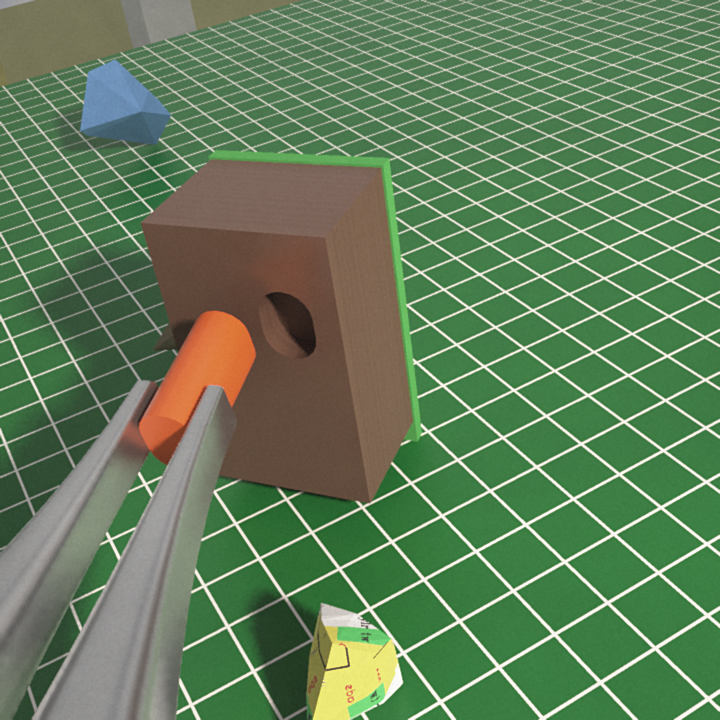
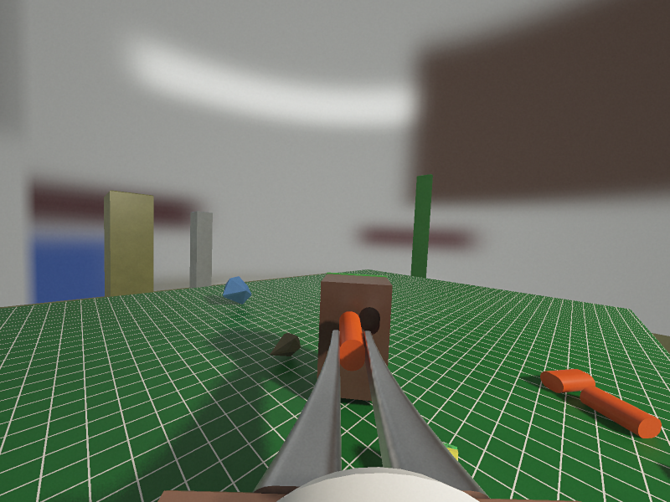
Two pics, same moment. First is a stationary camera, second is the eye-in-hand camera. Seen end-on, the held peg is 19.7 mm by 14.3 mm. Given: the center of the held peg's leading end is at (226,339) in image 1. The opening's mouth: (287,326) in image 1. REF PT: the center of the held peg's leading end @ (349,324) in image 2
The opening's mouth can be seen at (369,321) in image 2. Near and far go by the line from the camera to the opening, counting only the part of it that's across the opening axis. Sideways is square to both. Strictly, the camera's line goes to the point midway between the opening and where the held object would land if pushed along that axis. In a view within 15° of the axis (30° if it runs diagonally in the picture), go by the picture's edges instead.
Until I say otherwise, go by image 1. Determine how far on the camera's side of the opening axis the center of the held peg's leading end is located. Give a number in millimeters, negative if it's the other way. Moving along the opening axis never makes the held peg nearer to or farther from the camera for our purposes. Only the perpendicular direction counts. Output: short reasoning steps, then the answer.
Image 1: tip at (226,339), opening at (287,326)
Image 2: tip at (349,324), opening at (369,321)
Let g be the gap along the axis, d the offset away from image 1's camera, and s the offset to the right in image 1
s ≈ -10.0 mm
In image 1 it looks 12.1 mm out along the axis: 0.7 g + 0.72 d + 0.02 s = 12.1
In image 2 it looks -13.9 mm across the axis (right is positive): -0.78 d + 0.62 s = -13.9
Solving: g = 7.4 mm, d = 9.9 mm
=> -9.9
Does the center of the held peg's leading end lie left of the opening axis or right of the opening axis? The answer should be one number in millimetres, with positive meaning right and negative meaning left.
-10.0
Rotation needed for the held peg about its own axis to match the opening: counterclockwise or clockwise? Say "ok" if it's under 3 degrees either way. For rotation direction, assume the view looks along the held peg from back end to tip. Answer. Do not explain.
ok
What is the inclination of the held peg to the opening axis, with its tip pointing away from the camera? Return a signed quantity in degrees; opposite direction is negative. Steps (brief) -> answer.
If it were straight, the held peg would be seen about 47° from end-on
It's seen about 51° from end-on
Its back end leans 51 - 47 = 4° away from the camera, so its tip points toward the camera
=> -4
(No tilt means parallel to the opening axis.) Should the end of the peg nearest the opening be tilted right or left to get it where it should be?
right
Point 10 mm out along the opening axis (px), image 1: (270,348)
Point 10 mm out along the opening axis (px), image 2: (370,326)
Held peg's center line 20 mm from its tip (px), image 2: (350,340)
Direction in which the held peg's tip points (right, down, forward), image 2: [0.01, -0.20, 0.98]
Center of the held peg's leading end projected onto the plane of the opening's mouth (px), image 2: (349,320)
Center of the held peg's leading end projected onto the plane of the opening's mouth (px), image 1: (239,323)
